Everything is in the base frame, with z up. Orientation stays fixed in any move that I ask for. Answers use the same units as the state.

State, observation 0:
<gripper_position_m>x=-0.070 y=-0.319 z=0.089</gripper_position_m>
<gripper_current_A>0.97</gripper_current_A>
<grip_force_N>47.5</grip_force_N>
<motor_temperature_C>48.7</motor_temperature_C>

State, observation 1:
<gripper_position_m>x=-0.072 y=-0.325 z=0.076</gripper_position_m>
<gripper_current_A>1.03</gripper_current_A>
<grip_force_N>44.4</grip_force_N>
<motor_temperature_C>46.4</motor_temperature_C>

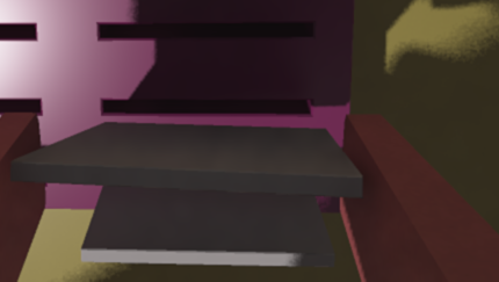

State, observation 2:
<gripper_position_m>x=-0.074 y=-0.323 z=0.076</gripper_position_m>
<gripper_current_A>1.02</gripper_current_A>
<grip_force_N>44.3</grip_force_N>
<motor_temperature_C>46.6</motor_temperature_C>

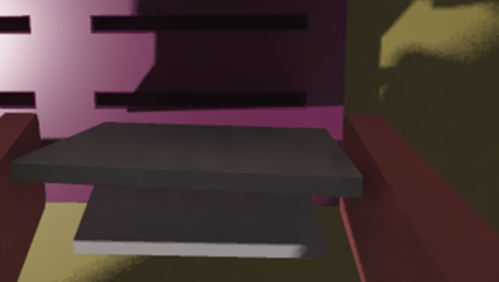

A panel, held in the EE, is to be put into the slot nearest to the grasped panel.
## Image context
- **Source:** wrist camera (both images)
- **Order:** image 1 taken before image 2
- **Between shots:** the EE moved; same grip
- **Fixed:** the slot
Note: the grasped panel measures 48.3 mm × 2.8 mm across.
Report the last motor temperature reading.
46.6 C
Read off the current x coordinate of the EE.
-0.074
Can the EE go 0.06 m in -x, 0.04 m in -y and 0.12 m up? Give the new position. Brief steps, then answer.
Now at x=-0.074 y=-0.323 z=0.076
Move by x=-0.060 y=-0.040 z=0.120
x: -0.074 - 0.060 = -0.134
y: -0.323 - 0.040 = -0.363
z: 0.076 + 0.120 = 0.196
=> x=-0.134 y=-0.363 z=0.196
